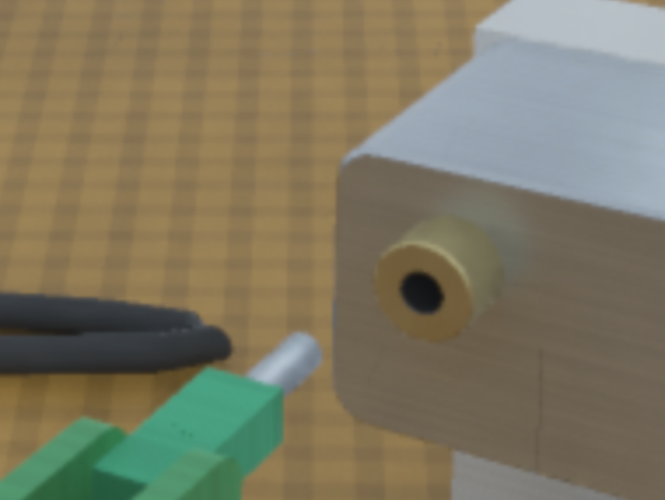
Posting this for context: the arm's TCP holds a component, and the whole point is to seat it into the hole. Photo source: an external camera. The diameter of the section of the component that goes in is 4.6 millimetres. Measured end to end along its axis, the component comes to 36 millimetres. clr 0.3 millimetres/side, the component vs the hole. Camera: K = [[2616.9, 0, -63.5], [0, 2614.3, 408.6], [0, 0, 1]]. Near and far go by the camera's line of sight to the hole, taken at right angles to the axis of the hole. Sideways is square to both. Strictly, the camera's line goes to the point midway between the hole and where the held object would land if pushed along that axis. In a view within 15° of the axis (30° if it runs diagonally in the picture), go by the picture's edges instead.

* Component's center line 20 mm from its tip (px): (210, 435)
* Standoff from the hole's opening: 27 mm
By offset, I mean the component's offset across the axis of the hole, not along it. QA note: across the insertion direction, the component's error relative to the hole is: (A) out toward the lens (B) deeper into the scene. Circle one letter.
A
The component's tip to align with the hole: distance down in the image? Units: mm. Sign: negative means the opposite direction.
4
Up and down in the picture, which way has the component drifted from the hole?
Up
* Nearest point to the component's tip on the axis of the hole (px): (306, 394)
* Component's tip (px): (303, 351)
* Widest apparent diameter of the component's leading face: 43 px
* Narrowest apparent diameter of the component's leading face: 34 px
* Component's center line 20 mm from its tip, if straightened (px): (206, 434)
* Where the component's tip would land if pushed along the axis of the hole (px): (419, 252)
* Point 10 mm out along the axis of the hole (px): (380, 329)
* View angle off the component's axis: 38.7°
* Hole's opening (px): (421, 293)
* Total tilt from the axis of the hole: 1.5°
